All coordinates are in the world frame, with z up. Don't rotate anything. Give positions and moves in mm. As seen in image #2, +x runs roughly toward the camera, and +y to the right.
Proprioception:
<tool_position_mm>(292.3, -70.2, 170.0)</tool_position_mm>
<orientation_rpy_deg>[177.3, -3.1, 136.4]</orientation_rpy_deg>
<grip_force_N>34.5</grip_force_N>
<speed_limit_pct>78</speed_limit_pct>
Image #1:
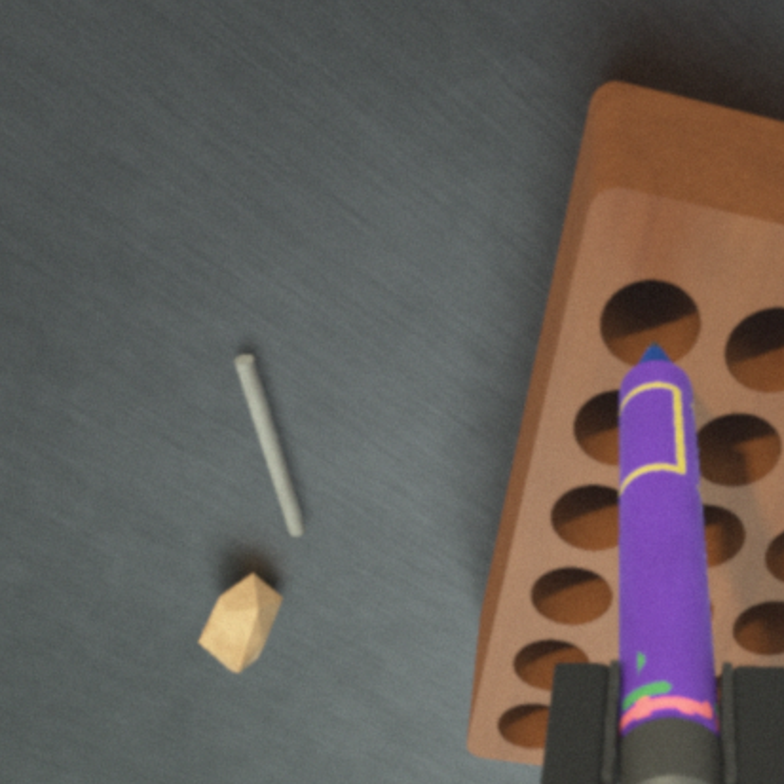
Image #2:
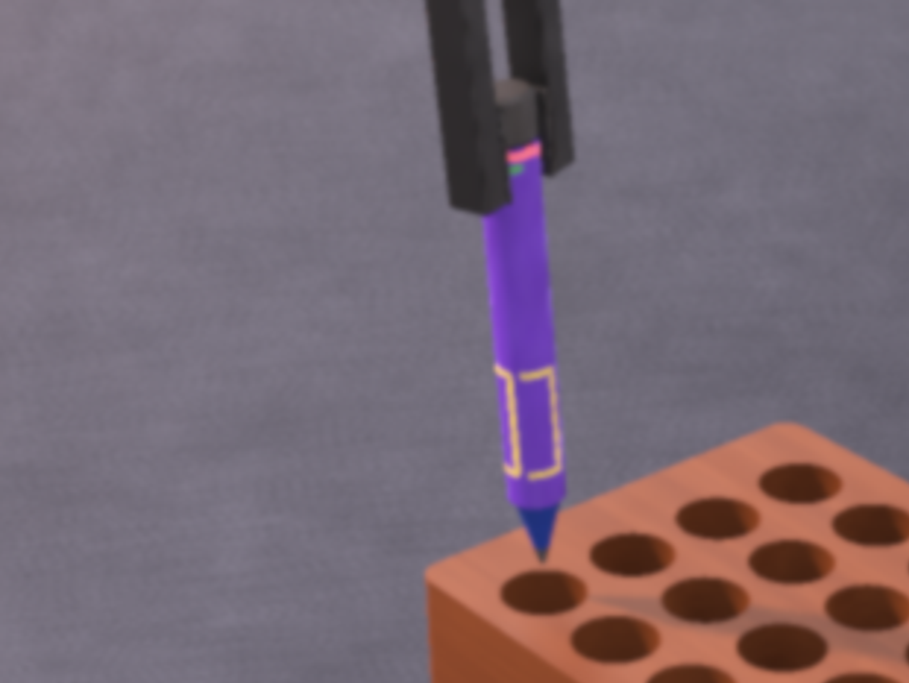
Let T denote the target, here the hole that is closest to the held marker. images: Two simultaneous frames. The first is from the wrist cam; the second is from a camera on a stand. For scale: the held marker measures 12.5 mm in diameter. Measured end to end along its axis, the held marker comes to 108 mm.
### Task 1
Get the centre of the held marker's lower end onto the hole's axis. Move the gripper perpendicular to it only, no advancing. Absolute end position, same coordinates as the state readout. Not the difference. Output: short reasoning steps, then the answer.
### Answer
Now at (292.3, -70.2, 170.0)
Move by (0.7, -0.1, 0.0)
x: 292.3 + 0.7 = 293.0
y: -70.2 - 0.1 = -70.3
z: 170.0 + 0.0 = 170.0
=> (293.0, -70.3, 170.0)
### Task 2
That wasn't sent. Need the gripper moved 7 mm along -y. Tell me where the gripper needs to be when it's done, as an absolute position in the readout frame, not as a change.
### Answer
(292.3, -77.2, 170.0)
